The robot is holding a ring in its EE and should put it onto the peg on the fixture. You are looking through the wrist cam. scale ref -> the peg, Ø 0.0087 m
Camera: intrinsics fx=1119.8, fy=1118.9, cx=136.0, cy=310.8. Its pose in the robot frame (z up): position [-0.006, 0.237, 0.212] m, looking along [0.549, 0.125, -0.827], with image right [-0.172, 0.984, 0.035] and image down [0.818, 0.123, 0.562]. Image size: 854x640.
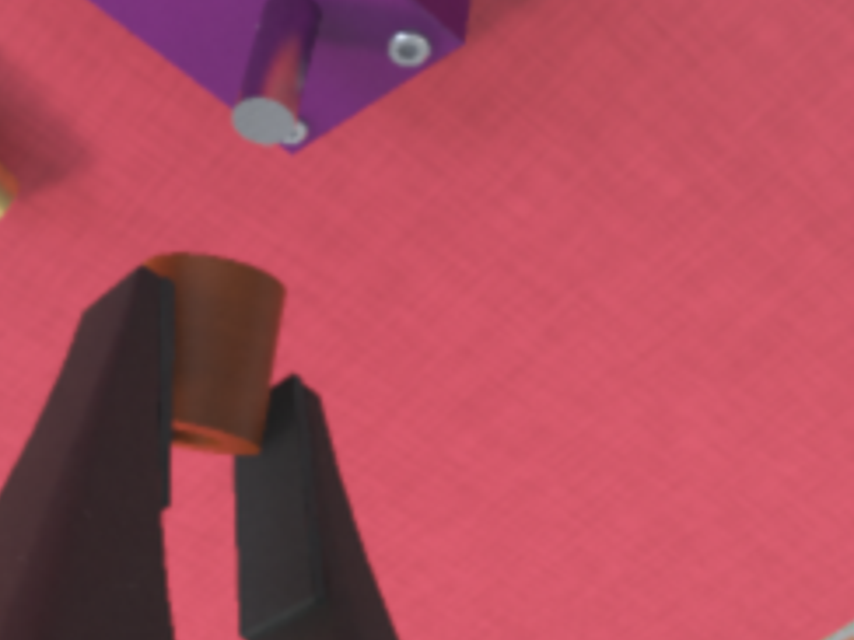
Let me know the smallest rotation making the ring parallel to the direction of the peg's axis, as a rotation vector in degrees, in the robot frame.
[4, -17, -6]

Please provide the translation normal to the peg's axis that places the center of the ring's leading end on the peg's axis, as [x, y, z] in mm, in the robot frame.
[0.1, 0.9, 0.2]

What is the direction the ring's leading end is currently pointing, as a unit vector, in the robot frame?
[-0.66, 0.11, -0.74]

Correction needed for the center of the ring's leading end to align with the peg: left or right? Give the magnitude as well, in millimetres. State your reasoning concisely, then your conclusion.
Leading end at (213, 278), peg at (263, 121)
Gap along the axis ≈ 27.6 mm
Pushed straight on, it lands at (257, 119)
Its miss has a component of 6.4 px left
Scale that way ≈ 7.38 px/mm
Offset = 6.4 / 7.38 = 0.9 mm
Answer: Right, 0.9 mm

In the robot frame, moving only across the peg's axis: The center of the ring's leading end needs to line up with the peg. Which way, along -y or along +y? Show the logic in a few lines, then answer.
Move right ≈ 0.9 mm, along [0.01, 0.97, 0.23]
Move to the far side ≈ 0.1 mm, along [0.92, 0.08, -0.39]
y: 0.9 × 0.97 + 0.1 × 0.08 = 0.9 mm
Answer: +y

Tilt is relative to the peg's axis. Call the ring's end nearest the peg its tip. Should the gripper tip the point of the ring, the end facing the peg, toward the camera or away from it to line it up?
Away from it

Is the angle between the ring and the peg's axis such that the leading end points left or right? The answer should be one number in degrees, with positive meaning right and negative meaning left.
-4

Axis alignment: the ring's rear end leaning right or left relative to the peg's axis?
Right
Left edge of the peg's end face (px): (232, 114)
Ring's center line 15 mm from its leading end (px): (191, 397)
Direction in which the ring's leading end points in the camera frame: [0.19, -0.94, 0.26]
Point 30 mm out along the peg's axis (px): (216, 296)
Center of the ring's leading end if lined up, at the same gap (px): (220, 280)
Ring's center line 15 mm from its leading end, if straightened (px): (185, 380)
